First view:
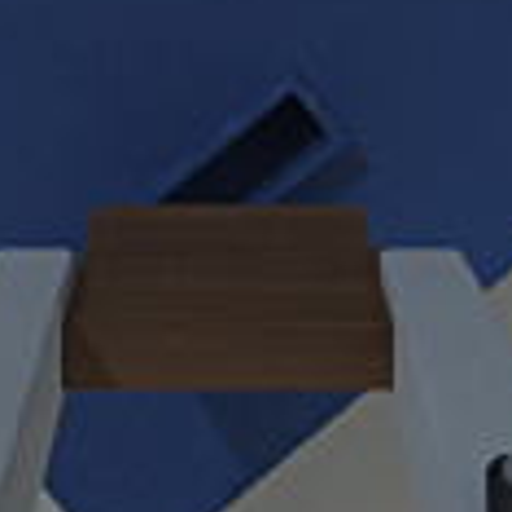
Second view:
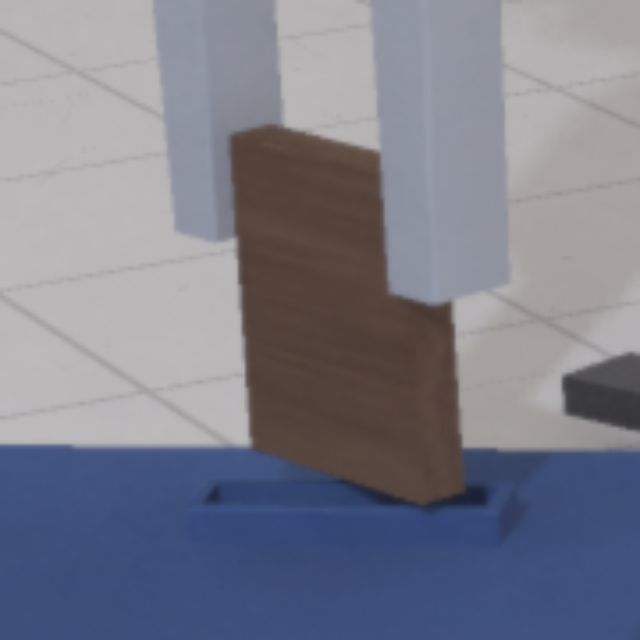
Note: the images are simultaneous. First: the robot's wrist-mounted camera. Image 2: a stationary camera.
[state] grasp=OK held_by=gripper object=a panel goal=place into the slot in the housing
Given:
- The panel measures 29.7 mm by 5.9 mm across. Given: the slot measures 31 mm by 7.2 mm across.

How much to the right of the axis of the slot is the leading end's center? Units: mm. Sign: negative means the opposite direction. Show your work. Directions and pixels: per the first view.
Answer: Leading end at (227, 231), slot at (206, 203)
Gap along the axis ≈ 1.4 mm
Pushed straight in, it lands at (227, 227)
Its miss has a component of 21.5 px to the right
Scale that way ≈ 8.92 px/mm
Offset = 21.5 / 8.92 = 2.4 mm
=> 2.4

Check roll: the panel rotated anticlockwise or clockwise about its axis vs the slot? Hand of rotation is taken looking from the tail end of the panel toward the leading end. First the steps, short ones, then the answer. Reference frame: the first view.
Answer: Across its leading end, its midline runs from (94, 231) to (360, 231)
Matched to the slot, that would run from (124, 317) to (330, 146)
So it's rolled about 40° clockwise
=> clockwise

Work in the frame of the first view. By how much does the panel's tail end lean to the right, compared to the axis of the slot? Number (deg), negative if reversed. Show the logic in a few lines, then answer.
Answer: Leading end at (227, 231)
30 mm back along its center line: (227, 333)
If it were straight, that would be at (226, 333)
The difference has a component of 0.8 px to the right
At about 10.79 px/mm, that's 0.8 / 10.79 = 0.1 mm
Its tail end leans asin(0.1 / 30) = 0° that way
=> 0
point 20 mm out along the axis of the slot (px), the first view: (203, 263)
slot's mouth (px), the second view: (350, 494)
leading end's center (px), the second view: (356, 471)
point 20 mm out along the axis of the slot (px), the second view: (339, 313)
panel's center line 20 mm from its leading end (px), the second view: (344, 291)
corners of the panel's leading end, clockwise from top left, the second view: (250, 450), (293, 437), (465, 492), (421, 506)
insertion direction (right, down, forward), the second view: [0.07, 0.99, 0.16]
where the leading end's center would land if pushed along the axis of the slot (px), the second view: (357, 484)
